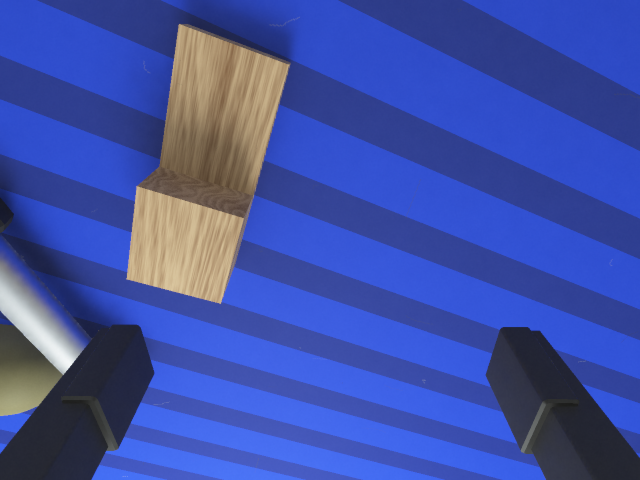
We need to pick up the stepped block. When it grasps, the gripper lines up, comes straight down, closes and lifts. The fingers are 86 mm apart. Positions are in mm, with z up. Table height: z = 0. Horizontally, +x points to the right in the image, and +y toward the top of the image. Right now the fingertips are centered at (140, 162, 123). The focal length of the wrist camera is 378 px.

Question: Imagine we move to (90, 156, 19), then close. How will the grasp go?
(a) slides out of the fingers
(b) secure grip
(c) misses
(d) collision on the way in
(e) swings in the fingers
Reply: b

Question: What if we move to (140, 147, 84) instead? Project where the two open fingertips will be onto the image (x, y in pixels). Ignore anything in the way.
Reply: (201, 298) and (440, 299)

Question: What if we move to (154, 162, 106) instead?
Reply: (220, 306) and (517, 308)
